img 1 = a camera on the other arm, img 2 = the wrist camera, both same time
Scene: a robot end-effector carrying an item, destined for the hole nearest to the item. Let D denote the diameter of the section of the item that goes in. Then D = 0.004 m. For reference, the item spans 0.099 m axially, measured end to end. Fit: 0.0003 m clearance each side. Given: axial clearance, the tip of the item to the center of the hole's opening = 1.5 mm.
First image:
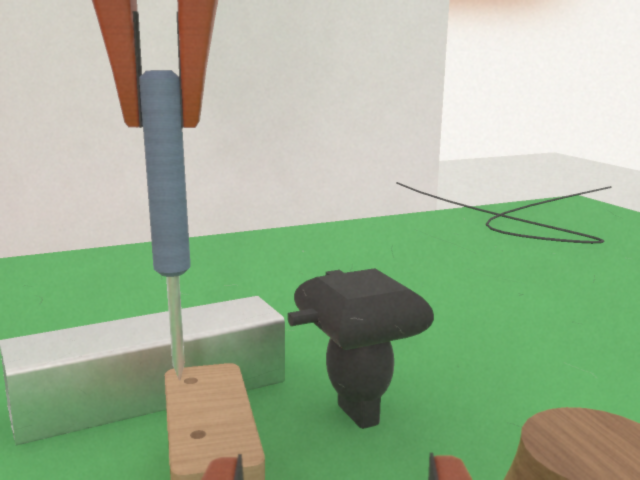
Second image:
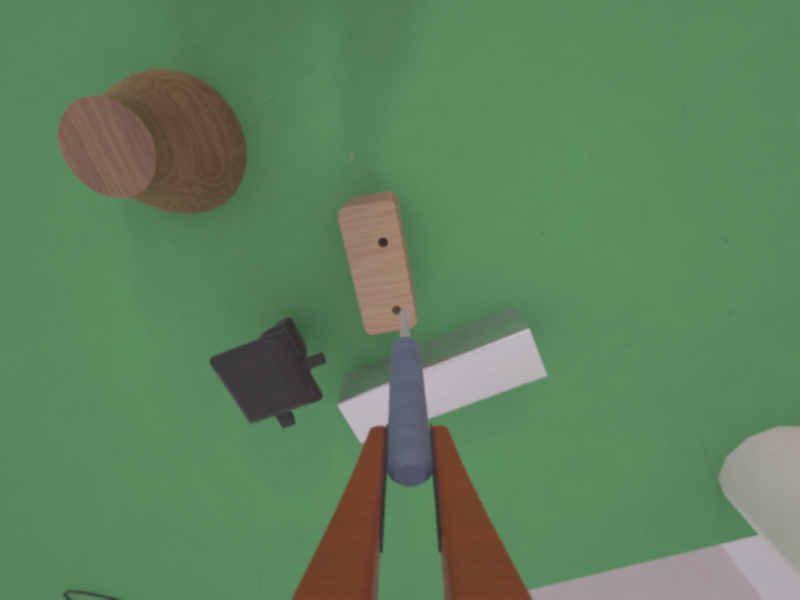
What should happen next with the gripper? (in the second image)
Shift the item 3.3 mm to the left and 2.3 mm away from the viewer. Then guide it straight in.
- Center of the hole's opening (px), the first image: (190,380)
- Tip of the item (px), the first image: (179,380)
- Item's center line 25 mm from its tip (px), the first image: (174,309)
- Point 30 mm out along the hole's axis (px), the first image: (187,296)
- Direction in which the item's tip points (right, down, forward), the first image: [0.01, 0.96, 0.27]
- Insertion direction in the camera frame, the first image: [-0.01, 0.96, 0.29]
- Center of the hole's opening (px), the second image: (396,310)
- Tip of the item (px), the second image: (403,307)
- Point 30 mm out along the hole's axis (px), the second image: (395,340)
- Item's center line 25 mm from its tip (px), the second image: (404,332)
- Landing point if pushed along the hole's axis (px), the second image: (403,306)
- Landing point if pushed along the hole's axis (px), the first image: (179,384)
